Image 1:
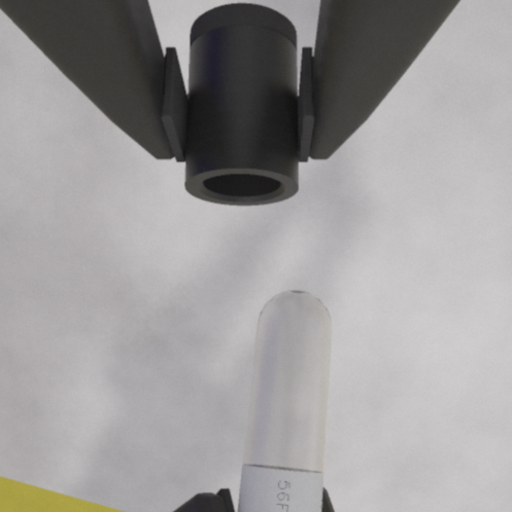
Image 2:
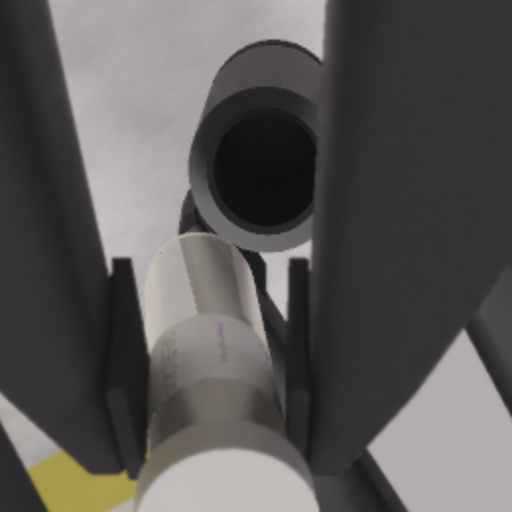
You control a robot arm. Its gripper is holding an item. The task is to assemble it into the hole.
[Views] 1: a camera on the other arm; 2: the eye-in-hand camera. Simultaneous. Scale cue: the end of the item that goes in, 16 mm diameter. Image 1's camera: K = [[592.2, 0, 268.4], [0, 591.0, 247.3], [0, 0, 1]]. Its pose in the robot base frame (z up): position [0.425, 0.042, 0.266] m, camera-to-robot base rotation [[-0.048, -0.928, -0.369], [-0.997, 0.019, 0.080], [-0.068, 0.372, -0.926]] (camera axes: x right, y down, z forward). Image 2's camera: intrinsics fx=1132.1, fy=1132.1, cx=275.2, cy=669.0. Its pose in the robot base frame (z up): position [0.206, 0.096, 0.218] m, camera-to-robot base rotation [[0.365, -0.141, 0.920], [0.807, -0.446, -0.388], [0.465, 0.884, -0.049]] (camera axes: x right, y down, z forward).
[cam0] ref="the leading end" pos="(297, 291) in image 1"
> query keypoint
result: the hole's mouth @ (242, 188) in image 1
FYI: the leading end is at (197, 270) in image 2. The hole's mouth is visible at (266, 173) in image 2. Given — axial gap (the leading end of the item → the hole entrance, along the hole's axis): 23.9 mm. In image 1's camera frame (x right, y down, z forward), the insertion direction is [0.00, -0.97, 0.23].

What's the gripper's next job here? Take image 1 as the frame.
Tilt the item's back end 6 degrees to the right and 5 degrees further from the camera, pivoting on its leading end. Move the item 12 mm to the left and 1 mm further from the camera. Then guide it straight in.
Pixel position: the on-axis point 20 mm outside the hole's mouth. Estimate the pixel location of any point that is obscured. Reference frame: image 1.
(241, 275)
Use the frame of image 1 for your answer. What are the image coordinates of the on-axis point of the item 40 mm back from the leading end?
(281, 489)
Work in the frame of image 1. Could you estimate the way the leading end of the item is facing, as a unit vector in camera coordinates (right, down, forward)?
[0.10, -0.95, 0.31]
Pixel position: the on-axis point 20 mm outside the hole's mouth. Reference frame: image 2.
(262, 210)
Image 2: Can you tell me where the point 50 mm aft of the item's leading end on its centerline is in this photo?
(215, 426)
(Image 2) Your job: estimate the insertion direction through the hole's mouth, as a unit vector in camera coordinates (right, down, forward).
[0.03, -0.62, 0.78]
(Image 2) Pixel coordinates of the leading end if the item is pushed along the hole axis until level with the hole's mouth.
(209, 221)
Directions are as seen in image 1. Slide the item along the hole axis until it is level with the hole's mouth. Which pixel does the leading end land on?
(296, 186)
